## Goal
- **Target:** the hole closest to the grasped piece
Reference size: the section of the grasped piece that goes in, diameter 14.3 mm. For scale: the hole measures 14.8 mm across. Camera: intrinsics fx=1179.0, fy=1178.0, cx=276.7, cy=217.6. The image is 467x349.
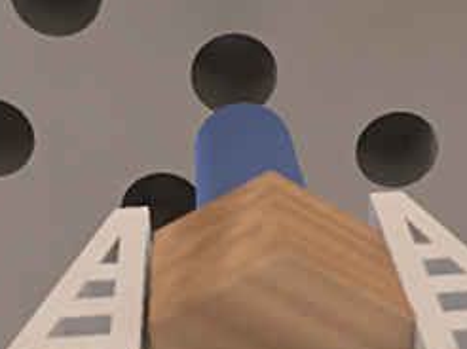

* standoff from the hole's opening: 29.8 mm
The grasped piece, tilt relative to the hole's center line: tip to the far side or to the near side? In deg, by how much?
6° to the far side
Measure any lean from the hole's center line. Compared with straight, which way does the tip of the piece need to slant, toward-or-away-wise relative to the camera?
Toward the camera
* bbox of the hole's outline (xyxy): [190, 33, 277, 115]
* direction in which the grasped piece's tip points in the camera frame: [-0.08, -0.37, 0.93]
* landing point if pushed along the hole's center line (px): [234, 75]
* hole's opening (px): [234, 75]
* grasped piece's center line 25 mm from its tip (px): [253, 210]
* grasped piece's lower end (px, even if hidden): [243, 148]
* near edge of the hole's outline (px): [228, 33]
